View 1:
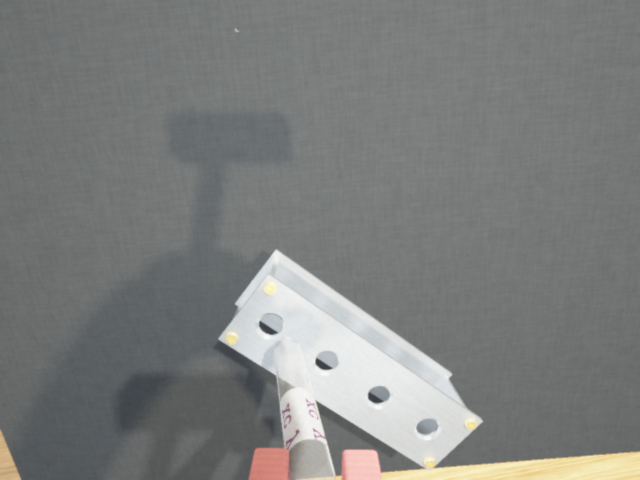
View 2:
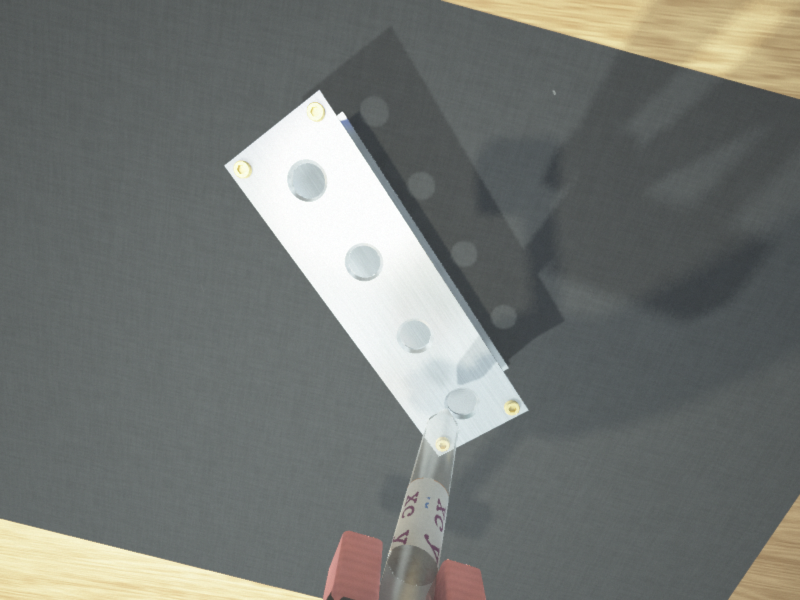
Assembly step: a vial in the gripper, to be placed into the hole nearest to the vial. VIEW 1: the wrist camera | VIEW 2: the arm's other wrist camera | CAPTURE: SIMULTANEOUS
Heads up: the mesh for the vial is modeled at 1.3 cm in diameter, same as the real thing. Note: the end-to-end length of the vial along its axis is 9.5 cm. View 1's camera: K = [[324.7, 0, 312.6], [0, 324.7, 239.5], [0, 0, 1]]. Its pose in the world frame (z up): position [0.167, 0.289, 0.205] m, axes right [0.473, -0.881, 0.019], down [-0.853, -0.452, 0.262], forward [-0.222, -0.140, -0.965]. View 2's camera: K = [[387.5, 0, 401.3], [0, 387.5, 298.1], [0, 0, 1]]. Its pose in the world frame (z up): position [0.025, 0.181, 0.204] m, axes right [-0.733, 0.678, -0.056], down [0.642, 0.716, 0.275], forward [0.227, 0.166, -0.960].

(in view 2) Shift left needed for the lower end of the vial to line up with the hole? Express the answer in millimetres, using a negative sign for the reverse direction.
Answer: -7.6
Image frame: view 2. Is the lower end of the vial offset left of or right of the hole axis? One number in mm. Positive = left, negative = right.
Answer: 7.6
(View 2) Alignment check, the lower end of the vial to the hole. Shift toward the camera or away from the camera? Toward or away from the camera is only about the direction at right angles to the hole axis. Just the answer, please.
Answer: Away
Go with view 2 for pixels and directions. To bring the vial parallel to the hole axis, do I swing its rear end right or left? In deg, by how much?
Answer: Right, 10°
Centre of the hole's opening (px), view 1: x=270, y=326
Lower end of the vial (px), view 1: x=285, y=339
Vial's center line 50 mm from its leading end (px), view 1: x=298, y=407
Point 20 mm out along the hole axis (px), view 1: x=266, y=347
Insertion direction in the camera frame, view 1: [-0.02, -0.26, 0.96]
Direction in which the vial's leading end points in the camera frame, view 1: [-0.18, -0.20, 0.96]
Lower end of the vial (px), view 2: x=445, y=411
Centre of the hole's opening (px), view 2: x=462, y=403
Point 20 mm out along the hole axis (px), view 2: x=466, y=430
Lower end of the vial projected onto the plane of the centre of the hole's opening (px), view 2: x=444, y=396
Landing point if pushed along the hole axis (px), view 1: x=286, y=326
